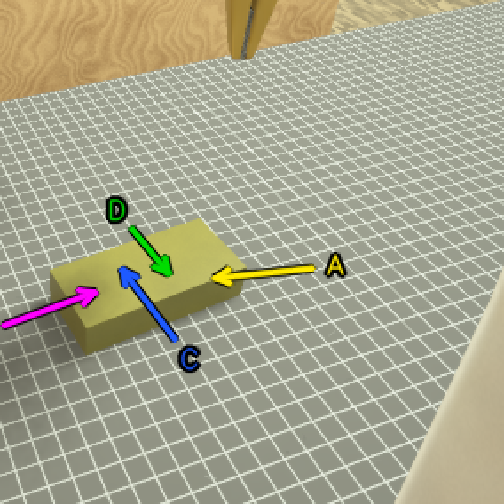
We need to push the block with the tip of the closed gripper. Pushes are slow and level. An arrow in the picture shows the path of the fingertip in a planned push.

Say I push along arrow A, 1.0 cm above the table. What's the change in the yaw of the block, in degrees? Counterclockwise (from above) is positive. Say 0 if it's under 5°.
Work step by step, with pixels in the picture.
The push goes from (312, 268) to (215, 278).
In the picture, it goes mostly left.
The center of mass is at (146, 282).
The push's line passes through the center of mass.
Pushing left, through the center of mass, slides it with almost no turn.
Answer: 0
